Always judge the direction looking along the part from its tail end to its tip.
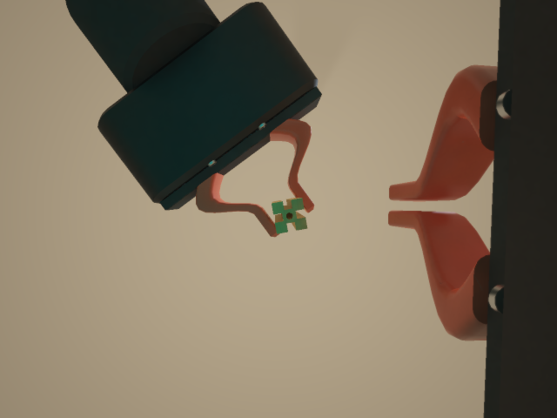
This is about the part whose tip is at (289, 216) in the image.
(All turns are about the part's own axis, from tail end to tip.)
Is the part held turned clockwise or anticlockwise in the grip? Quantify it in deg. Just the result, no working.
26.1° anticlockwise
